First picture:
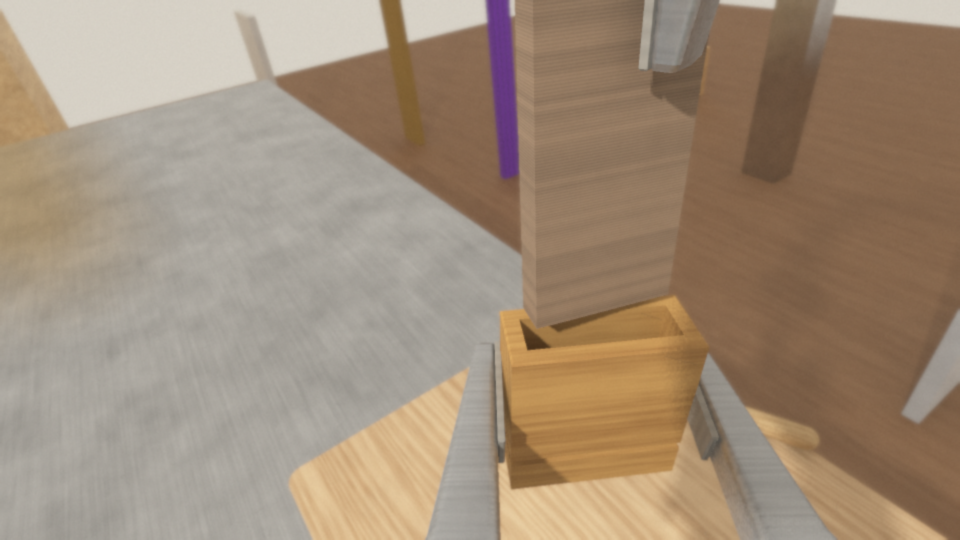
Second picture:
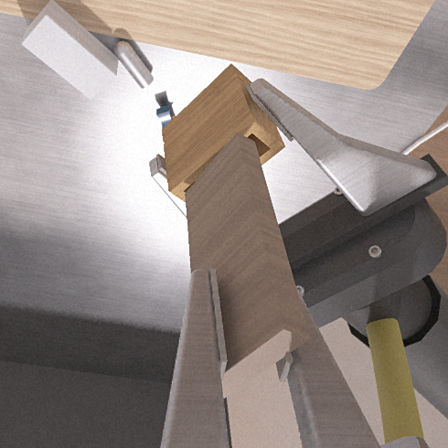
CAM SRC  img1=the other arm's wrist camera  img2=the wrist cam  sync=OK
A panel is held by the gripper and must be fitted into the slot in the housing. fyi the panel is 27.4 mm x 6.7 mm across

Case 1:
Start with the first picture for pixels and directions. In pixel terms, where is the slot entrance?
(599, 326)
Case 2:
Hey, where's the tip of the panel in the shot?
(595, 302)
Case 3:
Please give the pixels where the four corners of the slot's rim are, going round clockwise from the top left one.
(519, 319), (665, 305), (684, 335), (527, 350)
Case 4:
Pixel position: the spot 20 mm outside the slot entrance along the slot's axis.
(611, 237)
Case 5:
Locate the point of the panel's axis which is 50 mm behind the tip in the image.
(614, 20)
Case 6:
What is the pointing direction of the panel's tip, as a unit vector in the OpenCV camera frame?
[0.07, 0.83, 0.55]
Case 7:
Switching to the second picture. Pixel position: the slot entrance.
(225, 170)
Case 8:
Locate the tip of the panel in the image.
(218, 168)
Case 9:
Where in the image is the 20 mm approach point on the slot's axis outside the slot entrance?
(236, 212)
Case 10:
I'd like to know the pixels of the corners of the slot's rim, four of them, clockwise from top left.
(183, 191), (252, 133), (270, 148), (201, 204)
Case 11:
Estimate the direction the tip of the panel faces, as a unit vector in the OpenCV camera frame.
[0.03, -0.65, 0.76]
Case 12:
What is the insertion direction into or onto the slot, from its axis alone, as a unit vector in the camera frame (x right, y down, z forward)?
[-0.03, -0.65, 0.76]
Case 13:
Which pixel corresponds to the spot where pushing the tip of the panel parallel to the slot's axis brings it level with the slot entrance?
(216, 163)
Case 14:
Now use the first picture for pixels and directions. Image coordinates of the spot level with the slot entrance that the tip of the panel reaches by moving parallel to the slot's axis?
(594, 312)
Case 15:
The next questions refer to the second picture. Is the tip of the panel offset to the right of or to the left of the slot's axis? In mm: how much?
Left, 2.0 mm
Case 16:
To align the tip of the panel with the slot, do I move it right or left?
Right
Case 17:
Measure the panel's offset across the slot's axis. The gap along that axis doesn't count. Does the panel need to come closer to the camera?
No.
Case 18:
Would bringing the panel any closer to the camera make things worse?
Yes
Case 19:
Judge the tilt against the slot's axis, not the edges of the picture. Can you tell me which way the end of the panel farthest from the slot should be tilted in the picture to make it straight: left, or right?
Right
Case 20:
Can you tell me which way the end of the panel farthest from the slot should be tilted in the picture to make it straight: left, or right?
Right
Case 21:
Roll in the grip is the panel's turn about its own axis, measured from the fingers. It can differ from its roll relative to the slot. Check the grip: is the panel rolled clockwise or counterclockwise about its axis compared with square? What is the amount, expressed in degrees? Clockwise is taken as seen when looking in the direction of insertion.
Clockwise, 30°
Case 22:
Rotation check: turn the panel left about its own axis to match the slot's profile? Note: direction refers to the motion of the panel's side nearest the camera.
No
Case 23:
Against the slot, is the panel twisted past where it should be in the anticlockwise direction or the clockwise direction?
anticlockwise
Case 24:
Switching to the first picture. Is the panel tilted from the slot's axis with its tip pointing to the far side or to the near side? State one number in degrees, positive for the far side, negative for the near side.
-1
